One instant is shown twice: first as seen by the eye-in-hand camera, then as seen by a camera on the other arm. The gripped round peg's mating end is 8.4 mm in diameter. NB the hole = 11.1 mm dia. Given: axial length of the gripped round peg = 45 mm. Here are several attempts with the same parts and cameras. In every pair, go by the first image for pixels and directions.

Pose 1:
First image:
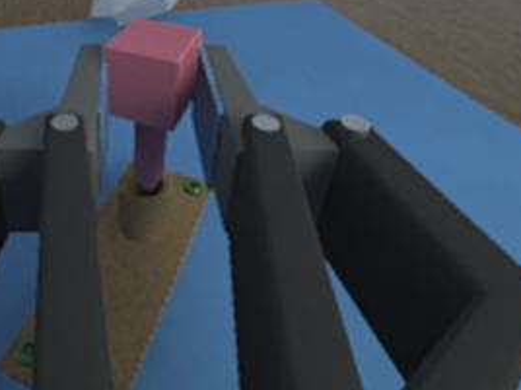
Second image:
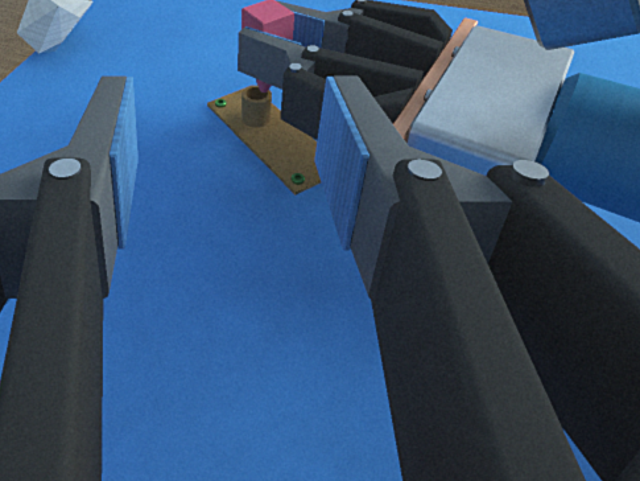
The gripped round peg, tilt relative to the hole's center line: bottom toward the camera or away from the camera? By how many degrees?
0 degrees
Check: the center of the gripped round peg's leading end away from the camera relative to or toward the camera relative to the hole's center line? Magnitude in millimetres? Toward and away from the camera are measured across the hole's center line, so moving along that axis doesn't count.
3.9 mm toward
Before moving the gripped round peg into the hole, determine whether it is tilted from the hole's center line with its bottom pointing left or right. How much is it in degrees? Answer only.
0 degrees
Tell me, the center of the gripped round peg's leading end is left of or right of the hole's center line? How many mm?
0.9 mm right
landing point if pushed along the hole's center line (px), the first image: (147, 193)
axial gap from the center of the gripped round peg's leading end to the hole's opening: 3.2 mm

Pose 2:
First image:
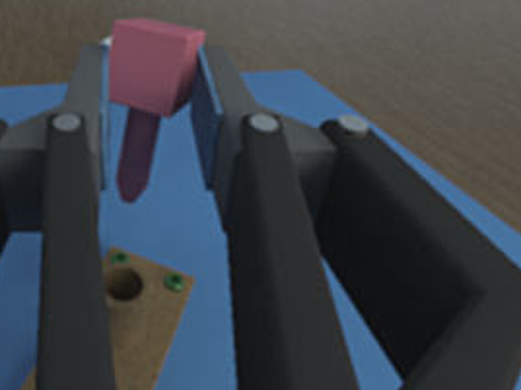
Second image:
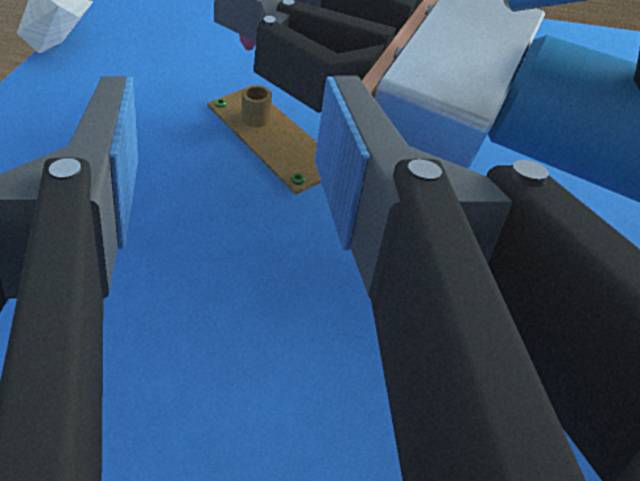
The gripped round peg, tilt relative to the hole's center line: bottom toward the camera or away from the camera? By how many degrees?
13 degrees toward
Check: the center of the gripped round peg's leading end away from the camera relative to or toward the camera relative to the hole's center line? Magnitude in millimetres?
4.8 mm away
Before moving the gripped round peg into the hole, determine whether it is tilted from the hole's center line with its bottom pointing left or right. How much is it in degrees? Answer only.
6 degrees left
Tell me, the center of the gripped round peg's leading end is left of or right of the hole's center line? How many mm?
0.4 mm left
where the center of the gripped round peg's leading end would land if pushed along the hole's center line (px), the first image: (122, 269)
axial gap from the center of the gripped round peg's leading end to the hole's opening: 25.1 mm
